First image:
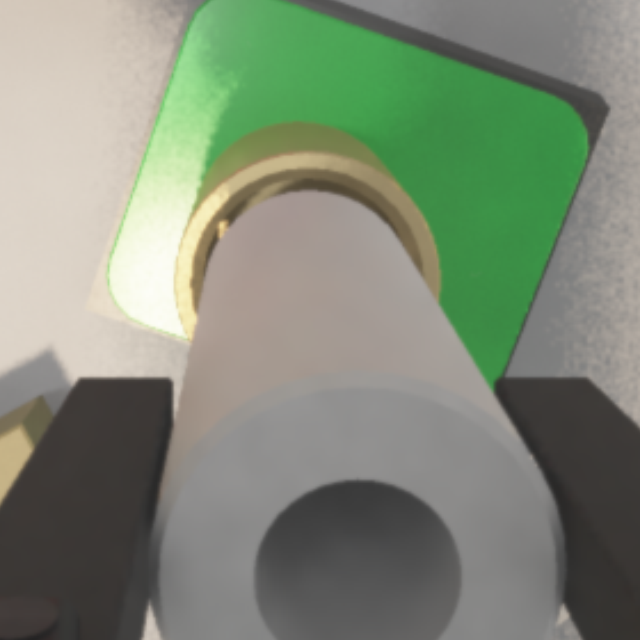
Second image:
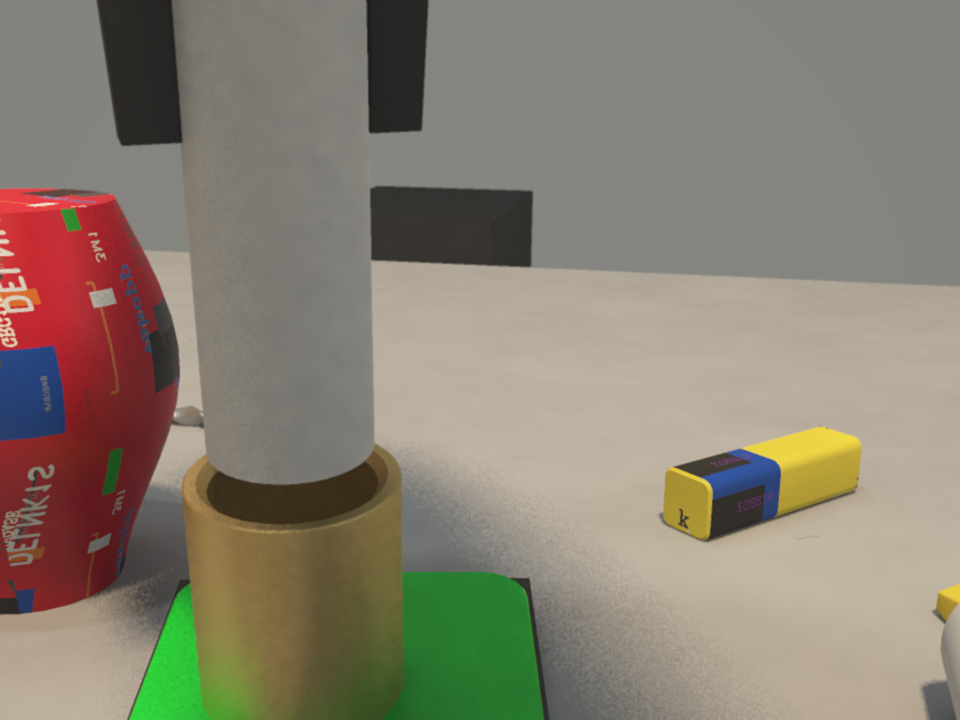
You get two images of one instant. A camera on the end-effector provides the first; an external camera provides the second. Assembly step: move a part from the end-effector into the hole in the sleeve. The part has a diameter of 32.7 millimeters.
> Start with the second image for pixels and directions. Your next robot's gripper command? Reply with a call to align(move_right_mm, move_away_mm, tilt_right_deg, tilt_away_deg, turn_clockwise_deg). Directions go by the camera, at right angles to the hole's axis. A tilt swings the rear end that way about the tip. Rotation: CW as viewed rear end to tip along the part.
align(0.0, 0.1, 0, 0, 0)
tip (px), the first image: x=308, y=294
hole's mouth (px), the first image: x=306, y=283
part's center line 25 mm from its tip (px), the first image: x=316, y=340
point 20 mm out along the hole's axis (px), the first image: x=312, y=316
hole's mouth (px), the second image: x=292, y=475
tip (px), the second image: x=291, y=444
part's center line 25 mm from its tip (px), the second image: x=285, y=325
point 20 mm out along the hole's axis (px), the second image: x=288, y=382
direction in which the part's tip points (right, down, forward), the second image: [-0.02, 0.93, 0.37]
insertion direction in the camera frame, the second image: [-0.01, 0.93, 0.38]
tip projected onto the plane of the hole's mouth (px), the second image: x=292, y=475
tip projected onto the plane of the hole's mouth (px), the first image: x=306, y=284
